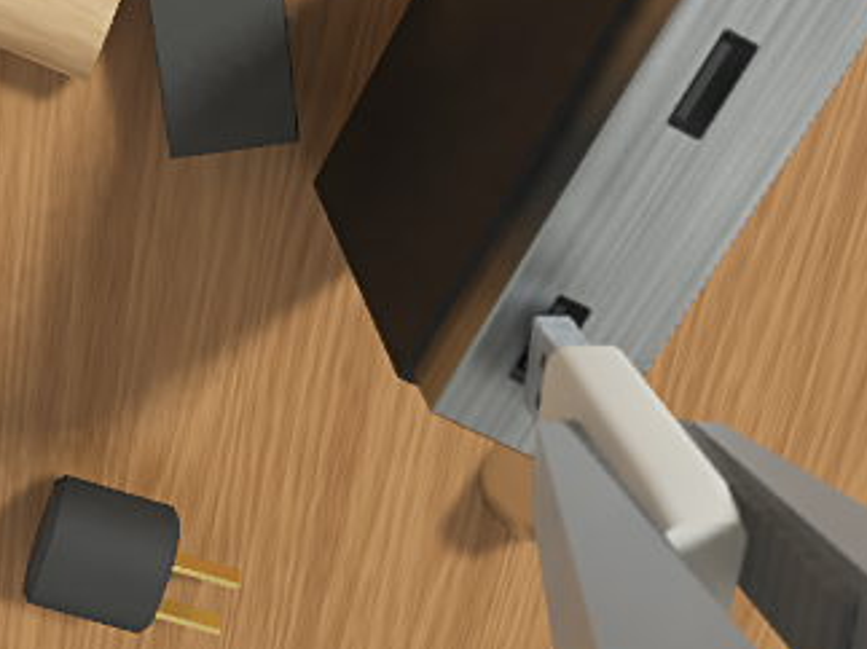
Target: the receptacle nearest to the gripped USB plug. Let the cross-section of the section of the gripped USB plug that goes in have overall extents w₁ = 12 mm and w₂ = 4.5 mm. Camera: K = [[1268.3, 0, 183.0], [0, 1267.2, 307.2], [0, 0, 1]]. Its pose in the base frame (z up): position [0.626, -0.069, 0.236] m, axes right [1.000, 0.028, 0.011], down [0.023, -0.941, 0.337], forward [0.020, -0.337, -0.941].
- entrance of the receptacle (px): (549, 343)
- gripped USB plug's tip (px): (545, 360)
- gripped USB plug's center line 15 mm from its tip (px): (585, 420)
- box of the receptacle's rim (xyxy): [506, 293, 593, 393]
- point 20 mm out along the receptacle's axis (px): (601, 410)
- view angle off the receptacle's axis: 27°
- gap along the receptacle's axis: 2.1 mm
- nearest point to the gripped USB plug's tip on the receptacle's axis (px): (554, 350)
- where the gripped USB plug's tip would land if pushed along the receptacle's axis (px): (540, 353)
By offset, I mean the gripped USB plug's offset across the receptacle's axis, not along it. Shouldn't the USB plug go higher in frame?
Yes
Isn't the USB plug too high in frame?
No
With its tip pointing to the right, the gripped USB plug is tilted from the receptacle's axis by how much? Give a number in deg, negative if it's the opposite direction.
-2
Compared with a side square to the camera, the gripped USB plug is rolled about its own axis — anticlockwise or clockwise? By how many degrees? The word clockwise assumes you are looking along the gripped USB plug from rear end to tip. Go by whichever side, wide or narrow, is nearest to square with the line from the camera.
clockwise, 35°
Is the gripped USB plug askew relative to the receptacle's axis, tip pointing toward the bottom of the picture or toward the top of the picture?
up
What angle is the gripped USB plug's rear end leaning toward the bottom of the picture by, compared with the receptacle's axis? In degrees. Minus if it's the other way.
5
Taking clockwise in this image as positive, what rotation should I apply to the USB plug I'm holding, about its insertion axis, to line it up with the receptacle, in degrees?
+26°
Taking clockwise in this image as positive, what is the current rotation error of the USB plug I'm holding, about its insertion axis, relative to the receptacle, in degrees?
-26°
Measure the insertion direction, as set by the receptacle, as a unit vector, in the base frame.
[0.00, 0.00, -1.00]
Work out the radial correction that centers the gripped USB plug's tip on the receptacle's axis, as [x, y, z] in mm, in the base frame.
[0.9, 1.3, 0.0]
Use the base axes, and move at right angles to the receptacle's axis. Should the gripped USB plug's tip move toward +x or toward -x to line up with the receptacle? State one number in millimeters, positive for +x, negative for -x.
0.9
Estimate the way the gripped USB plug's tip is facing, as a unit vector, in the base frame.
[-0.03, 0.08, -1.00]
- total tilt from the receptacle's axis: 5°
